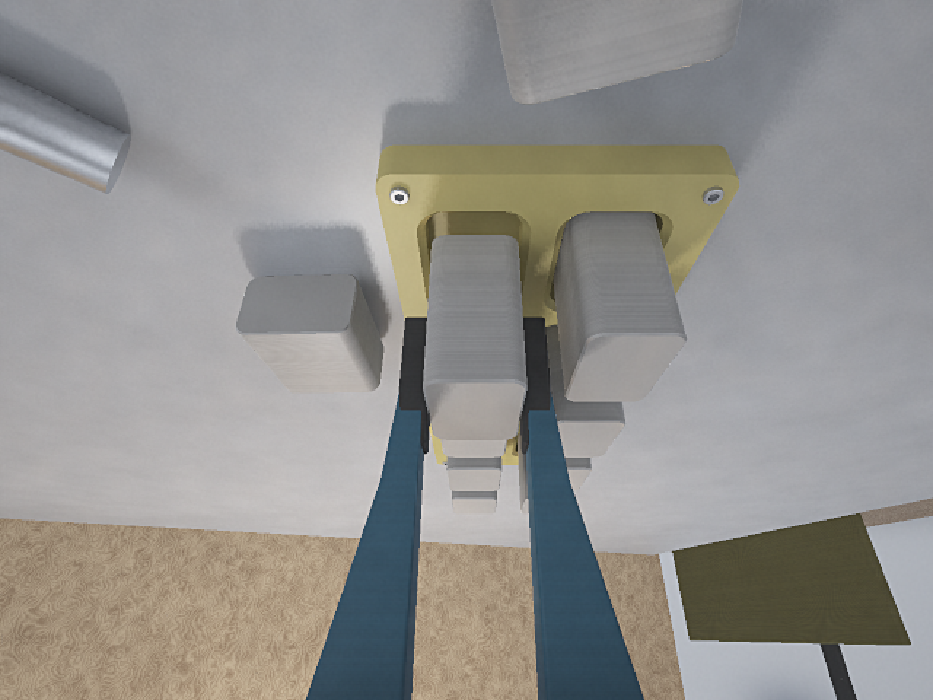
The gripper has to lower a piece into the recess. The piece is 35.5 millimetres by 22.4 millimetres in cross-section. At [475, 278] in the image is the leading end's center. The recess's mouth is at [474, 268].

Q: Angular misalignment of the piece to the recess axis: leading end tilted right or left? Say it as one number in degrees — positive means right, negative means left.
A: 0
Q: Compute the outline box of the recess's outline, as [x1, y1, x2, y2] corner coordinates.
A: [422, 217, 525, 308]
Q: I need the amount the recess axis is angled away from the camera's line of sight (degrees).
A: 50°
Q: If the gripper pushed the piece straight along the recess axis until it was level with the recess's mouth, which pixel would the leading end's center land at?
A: [475, 271]
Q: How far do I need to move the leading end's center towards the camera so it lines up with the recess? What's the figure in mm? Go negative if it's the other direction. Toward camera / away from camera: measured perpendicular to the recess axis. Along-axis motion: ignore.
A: 1.3
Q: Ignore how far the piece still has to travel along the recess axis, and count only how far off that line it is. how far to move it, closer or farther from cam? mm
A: closer, 1.3 mm
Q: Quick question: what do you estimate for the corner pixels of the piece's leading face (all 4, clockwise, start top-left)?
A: [432, 234], [517, 234], [509, 313], [440, 313]
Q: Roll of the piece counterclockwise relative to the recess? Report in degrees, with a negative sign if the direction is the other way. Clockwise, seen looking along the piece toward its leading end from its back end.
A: 0
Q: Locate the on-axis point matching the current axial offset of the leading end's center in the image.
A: [473, 275]
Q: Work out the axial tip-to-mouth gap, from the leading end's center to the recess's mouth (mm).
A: 2.4 mm
